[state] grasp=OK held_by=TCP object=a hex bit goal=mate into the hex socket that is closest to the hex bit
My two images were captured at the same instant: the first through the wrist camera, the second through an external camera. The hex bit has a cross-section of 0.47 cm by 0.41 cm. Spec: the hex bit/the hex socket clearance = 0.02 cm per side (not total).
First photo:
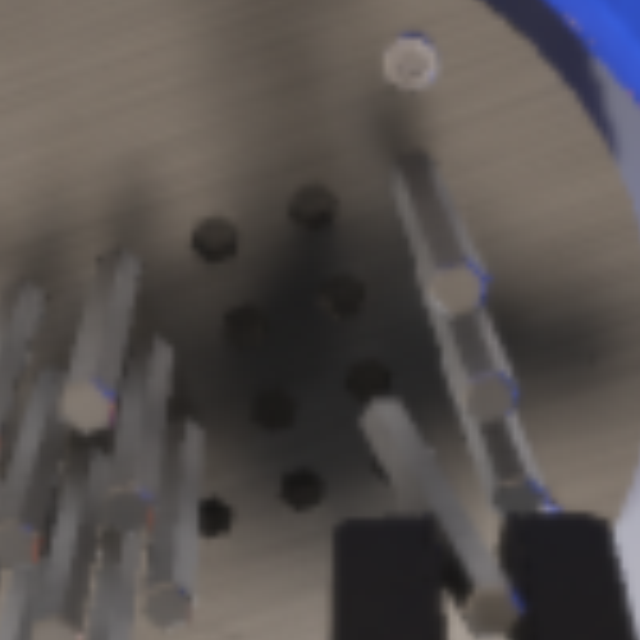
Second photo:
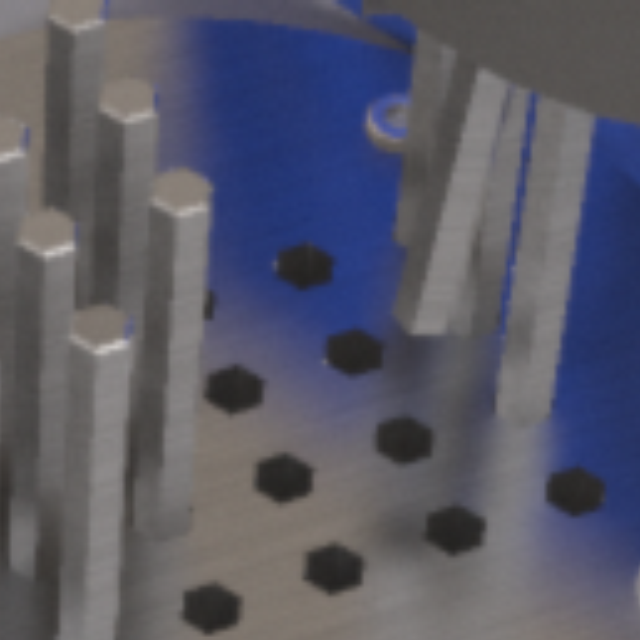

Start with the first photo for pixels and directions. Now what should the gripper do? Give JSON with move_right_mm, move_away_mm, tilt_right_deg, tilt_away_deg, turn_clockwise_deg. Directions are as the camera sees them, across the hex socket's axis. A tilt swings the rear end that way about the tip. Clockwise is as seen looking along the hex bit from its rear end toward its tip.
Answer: {"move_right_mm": -0.8, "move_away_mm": 0.9, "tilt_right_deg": -6, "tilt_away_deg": 1, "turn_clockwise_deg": -17}
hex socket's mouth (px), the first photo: (368, 381)
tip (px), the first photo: (384, 419)
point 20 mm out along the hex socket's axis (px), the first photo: (383, 458)
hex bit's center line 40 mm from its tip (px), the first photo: (485, 599)
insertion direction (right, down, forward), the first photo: [-0.01, -0.45, 0.89]
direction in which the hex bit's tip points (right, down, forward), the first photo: [-0.11, -0.41, 0.91]
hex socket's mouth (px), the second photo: (404, 440)
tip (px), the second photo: (423, 317)
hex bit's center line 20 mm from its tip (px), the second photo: (471, 124)
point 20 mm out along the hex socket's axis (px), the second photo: (424, 266)
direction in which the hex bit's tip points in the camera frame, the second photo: [-0.11, 0.56, 0.82]
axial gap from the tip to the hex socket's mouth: 13 mm
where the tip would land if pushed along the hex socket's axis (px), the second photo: (409, 429)
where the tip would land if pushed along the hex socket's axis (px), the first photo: (374, 371)
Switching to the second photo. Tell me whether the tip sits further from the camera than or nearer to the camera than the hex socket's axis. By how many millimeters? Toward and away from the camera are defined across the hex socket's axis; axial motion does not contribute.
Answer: further, 1 mm
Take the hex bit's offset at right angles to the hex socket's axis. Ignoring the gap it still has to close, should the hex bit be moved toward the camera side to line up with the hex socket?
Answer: Yes
